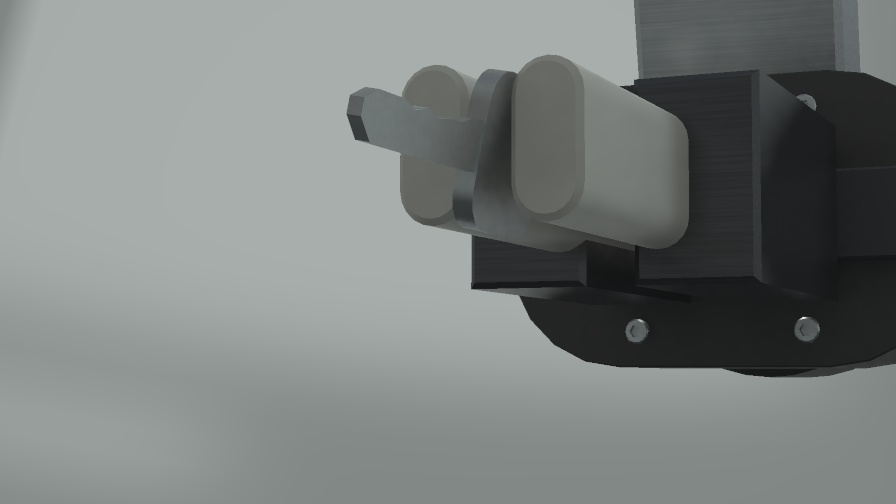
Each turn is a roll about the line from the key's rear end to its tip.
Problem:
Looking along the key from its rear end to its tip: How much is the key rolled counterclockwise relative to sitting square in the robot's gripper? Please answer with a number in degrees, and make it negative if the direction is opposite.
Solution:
+12

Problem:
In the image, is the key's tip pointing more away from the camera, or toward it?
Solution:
toward

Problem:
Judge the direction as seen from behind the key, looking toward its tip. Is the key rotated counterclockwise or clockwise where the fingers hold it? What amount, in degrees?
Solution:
counterclockwise, 12°

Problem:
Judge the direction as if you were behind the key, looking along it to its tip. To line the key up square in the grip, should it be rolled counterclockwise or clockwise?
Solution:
clockwise
